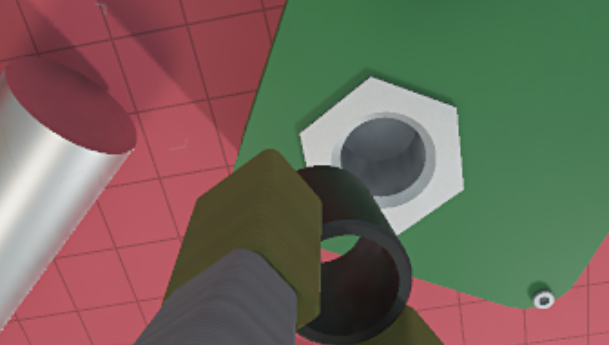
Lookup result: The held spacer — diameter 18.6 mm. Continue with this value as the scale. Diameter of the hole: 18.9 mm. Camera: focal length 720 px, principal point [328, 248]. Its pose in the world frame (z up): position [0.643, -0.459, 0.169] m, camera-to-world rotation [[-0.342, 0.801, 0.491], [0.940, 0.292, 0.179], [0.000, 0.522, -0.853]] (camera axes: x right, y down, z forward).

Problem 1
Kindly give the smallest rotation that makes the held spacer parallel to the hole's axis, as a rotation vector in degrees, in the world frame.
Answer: [6, 10, 0]
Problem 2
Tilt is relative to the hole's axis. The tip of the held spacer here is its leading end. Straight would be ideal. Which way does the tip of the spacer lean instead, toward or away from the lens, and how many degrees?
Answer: Away from the lens, 7°
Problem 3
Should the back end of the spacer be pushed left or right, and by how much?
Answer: Left, 9°
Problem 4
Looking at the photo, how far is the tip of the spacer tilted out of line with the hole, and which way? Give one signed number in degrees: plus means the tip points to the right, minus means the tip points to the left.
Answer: -9°
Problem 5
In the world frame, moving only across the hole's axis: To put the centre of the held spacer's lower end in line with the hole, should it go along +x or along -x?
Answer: +x
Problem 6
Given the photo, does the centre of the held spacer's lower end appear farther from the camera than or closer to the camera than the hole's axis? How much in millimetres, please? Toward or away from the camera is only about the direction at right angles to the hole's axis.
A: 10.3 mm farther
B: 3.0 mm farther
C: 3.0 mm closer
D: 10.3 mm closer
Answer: D
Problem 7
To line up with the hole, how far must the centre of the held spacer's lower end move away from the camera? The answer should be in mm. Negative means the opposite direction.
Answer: 10.3
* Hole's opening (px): [383, 162]
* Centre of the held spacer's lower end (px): [319, 220]
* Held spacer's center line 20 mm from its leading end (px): [340, 275]
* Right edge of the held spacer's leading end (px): [376, 212]
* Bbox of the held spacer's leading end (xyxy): [261, 165, 376, 272]
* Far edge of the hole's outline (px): [385, 200]
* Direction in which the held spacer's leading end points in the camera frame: [-0.15, -0.40, 0.90]
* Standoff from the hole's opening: 42.2 mm
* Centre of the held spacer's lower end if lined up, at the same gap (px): [400, 268]
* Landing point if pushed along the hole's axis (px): [321, 122]
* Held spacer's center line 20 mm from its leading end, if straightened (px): [318, 292]
